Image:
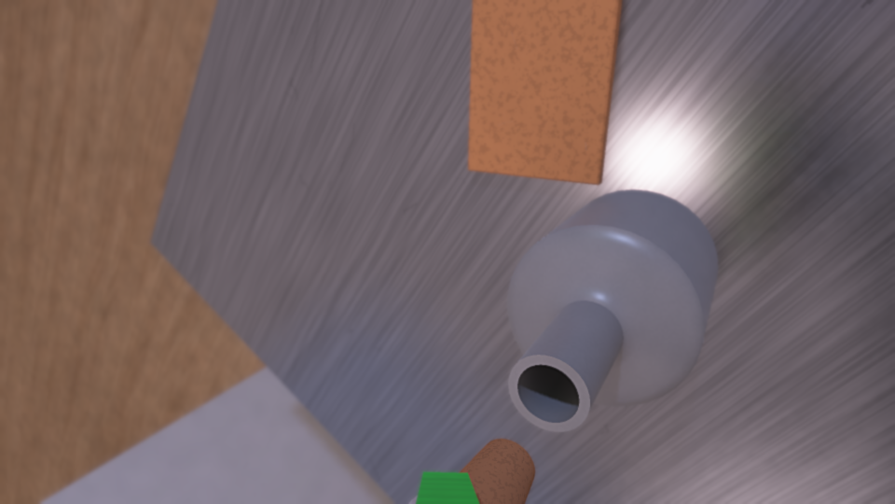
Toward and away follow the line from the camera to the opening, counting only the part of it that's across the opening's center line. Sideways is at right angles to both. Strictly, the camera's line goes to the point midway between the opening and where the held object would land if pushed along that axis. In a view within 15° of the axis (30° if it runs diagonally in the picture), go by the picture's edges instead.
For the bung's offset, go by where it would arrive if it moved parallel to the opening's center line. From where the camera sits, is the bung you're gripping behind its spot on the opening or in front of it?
Behind
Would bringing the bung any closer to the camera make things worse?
No
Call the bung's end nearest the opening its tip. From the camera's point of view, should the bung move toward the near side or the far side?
Toward the near side.
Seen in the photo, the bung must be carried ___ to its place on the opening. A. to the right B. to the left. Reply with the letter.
B
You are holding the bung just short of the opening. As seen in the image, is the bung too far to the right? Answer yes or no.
Yes
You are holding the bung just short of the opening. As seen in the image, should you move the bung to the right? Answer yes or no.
No
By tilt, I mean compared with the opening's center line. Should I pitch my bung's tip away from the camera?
No.
